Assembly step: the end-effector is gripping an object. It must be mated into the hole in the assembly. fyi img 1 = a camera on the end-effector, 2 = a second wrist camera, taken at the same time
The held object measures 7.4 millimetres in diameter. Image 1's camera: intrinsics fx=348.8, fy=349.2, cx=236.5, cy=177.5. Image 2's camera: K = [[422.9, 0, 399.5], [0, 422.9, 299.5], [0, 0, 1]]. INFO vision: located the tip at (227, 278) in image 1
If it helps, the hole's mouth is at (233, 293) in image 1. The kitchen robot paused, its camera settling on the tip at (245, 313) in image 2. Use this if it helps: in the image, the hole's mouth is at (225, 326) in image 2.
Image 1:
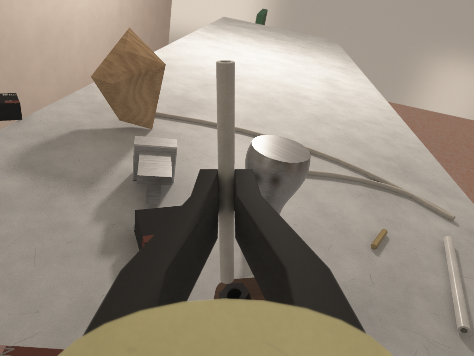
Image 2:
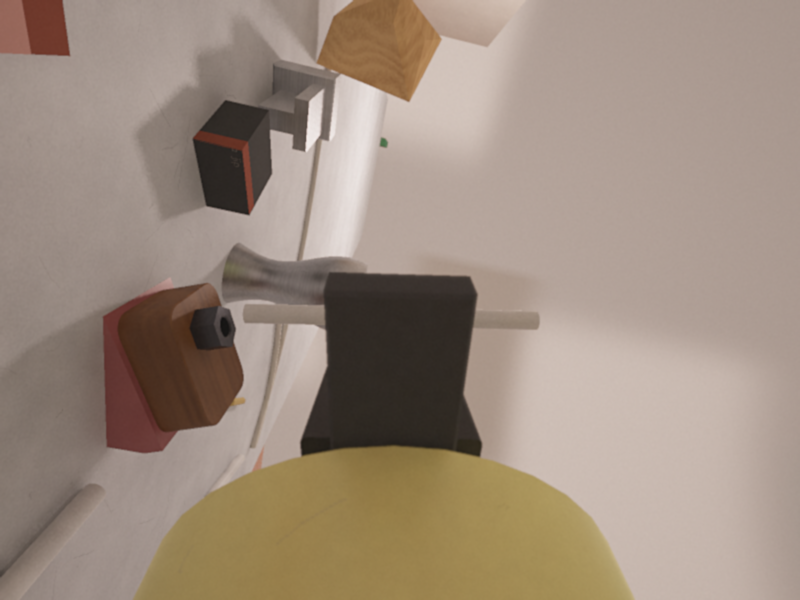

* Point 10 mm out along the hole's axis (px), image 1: (229, 279)
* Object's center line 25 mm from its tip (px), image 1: (226, 241)
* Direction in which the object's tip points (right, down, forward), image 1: [-0.01, 0.89, 0.46]
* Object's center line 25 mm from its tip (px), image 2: (312, 315)
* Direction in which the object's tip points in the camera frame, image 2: [-1.00, -0.03, -0.04]
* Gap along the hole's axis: 7.2 mm
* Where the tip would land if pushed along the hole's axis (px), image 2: (227, 316)
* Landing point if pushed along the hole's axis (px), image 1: (229, 288)
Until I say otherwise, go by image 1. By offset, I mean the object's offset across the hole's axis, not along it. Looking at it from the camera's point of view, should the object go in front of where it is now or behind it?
front
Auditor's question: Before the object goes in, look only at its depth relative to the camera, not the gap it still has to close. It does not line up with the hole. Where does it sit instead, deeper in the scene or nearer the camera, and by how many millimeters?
Deeper in the scene, 4.4 mm
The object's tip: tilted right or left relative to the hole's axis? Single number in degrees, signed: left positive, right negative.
12
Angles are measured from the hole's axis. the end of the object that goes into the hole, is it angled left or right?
left
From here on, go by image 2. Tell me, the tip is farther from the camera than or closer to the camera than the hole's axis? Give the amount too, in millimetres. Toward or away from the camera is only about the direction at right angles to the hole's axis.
2.7 mm farther
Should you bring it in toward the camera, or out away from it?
In toward the camera
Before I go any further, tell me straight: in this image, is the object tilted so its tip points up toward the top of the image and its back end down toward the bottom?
Yes
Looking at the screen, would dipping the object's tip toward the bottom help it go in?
Yes
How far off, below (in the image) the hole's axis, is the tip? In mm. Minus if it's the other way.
-3.8
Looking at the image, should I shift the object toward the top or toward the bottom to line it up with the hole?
Shift it toward the bottom of the image.
